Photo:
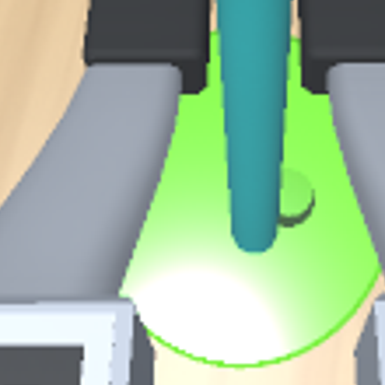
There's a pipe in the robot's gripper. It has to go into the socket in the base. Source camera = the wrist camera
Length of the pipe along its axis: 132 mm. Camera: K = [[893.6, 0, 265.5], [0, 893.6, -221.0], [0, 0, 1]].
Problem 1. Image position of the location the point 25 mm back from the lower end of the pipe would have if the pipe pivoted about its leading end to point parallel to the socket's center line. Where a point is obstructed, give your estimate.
(245, 246)
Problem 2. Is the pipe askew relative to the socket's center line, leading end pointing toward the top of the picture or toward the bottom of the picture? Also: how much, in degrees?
20.1 degrees down
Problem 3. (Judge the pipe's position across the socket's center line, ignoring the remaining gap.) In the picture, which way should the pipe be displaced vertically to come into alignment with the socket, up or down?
Up
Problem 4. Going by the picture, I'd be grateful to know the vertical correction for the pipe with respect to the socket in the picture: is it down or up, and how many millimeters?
Up, 4 mm
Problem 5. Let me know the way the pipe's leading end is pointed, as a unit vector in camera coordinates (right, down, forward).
[-0.01, 0.67, 0.74]
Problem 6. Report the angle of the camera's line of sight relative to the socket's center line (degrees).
3.0
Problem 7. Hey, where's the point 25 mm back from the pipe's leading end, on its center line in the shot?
(254, 171)
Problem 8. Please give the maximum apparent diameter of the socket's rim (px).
59
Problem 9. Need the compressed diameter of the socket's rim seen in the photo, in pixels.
53
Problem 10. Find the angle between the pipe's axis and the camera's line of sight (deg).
15.5
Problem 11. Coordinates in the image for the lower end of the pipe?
(254, 228)
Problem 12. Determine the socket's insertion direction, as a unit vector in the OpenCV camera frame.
[0.03, 0.38, 0.93]
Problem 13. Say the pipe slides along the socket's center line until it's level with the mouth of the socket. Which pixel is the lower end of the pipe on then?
(255, 226)
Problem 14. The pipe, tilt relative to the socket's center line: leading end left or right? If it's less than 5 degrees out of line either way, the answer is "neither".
neither
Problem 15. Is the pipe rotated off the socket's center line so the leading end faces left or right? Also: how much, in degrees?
2.3 degrees left
